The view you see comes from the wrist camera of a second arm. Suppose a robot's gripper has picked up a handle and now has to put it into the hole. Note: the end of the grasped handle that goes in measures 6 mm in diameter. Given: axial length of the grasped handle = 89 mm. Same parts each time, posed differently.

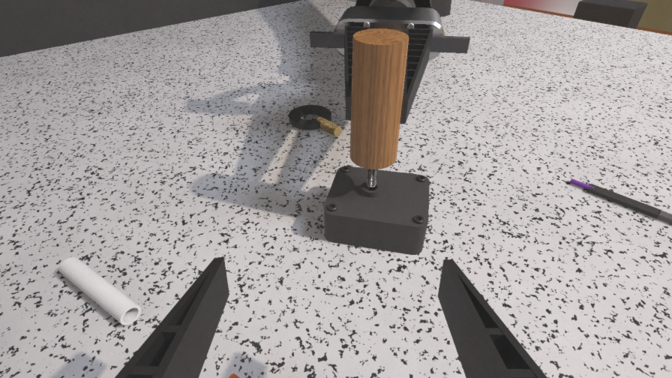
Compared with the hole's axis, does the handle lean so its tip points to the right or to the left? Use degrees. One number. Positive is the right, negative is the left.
0
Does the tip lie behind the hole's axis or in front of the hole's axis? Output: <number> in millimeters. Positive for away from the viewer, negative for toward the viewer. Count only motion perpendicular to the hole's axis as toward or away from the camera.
0.0

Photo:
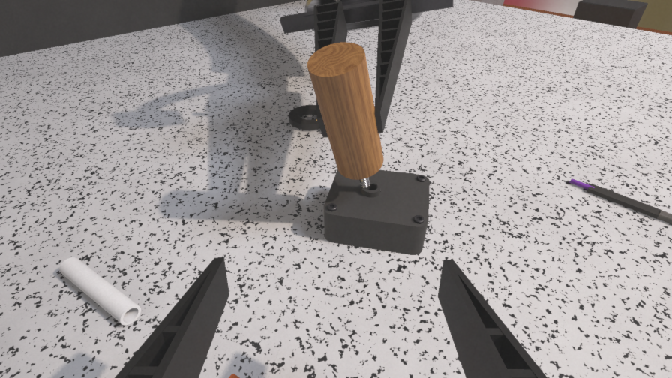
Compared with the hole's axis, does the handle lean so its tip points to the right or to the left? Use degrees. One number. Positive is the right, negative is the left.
+10
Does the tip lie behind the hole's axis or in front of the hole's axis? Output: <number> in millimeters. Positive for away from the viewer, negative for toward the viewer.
+0.3

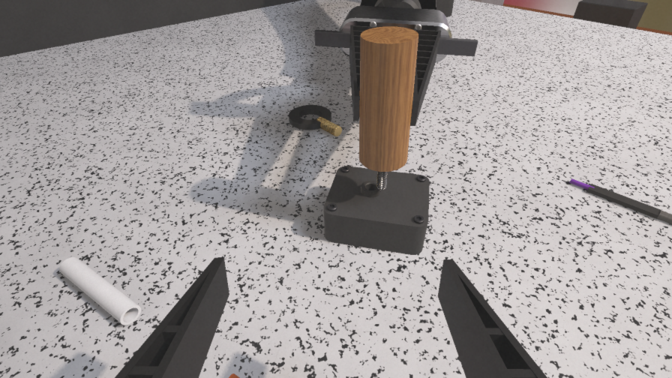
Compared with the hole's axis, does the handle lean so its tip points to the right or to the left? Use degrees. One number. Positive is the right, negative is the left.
+2
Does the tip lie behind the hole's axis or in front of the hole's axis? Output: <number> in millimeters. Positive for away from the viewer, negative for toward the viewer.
-4.5

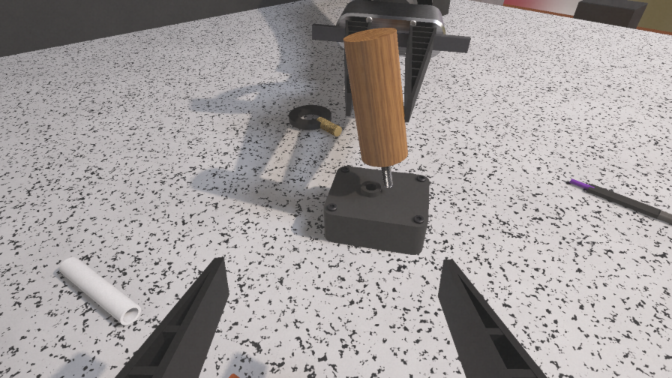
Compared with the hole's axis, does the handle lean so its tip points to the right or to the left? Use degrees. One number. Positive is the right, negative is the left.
+10
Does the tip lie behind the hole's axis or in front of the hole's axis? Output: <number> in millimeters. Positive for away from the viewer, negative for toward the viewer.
-0.1

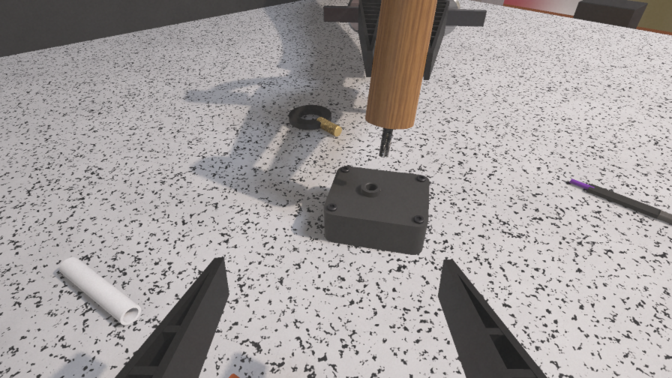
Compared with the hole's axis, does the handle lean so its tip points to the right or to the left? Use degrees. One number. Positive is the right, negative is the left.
-4
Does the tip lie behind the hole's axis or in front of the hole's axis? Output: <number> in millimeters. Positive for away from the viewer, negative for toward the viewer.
+1.1

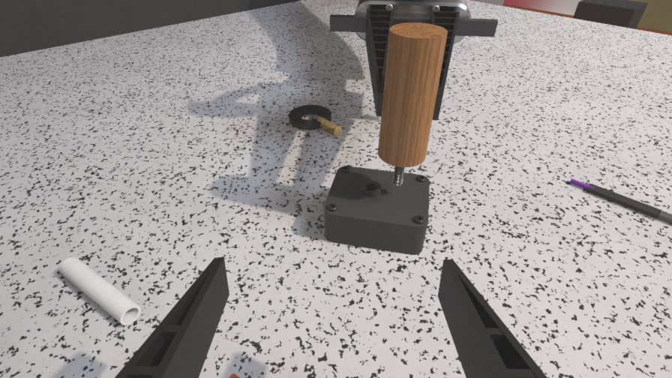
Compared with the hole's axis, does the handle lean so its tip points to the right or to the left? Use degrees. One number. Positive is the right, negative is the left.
-1
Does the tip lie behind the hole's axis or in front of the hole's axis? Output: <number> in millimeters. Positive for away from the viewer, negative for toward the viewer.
-0.7
